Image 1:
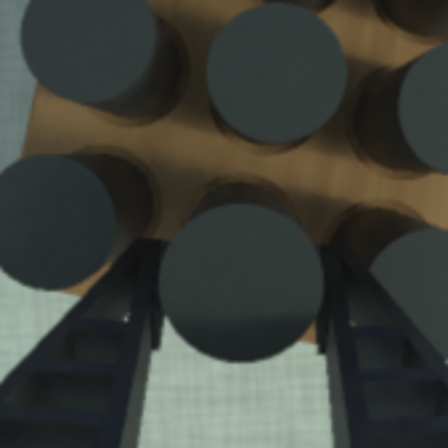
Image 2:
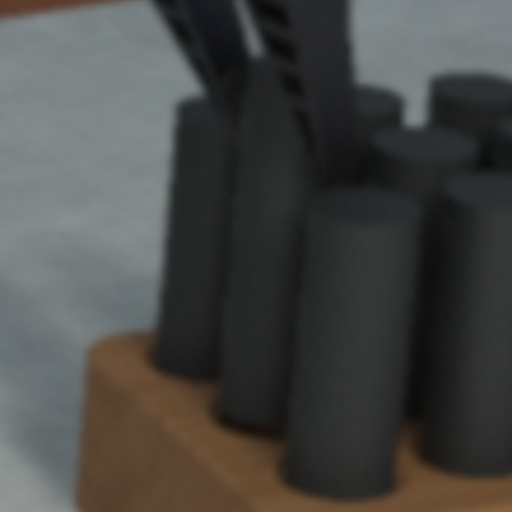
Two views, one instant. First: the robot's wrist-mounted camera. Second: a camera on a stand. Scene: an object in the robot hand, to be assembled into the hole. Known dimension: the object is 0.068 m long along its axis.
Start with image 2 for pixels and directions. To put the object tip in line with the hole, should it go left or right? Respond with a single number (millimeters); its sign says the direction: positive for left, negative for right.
-0.1
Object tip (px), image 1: (240, 234)
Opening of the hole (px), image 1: (240, 232)
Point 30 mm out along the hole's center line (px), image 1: (239, 248)
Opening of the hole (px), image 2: (270, 414)
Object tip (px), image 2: (271, 403)
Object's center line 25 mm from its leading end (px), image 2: (282, 281)
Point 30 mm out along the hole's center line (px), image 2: (283, 268)
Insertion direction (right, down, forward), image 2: [-0.11, 0.98, 0.16]
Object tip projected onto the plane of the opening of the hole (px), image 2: (270, 414)
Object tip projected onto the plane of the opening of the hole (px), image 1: (240, 233)

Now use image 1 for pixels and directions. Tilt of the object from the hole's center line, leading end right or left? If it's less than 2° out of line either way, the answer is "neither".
neither
